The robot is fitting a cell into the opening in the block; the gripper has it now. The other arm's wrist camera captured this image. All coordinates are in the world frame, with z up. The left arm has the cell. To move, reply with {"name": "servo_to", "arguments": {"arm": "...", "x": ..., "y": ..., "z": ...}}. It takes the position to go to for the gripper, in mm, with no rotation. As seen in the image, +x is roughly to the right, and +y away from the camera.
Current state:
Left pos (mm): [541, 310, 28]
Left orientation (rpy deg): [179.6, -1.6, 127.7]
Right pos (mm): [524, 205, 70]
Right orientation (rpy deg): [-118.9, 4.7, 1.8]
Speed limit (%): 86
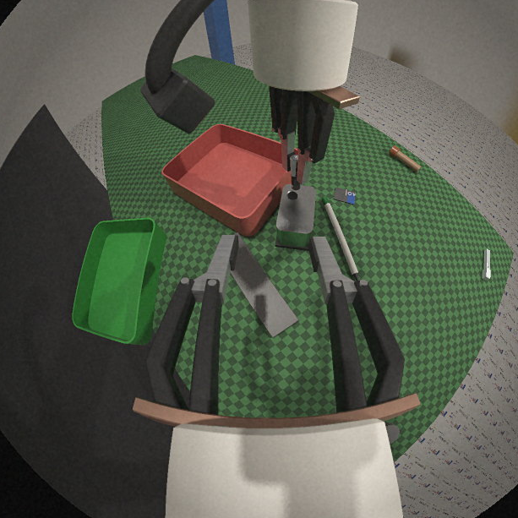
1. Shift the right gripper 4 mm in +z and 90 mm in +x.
{"name": "servo_to", "arguments": {"arm": "right", "x": 614, "y": 205, "z": 74}}
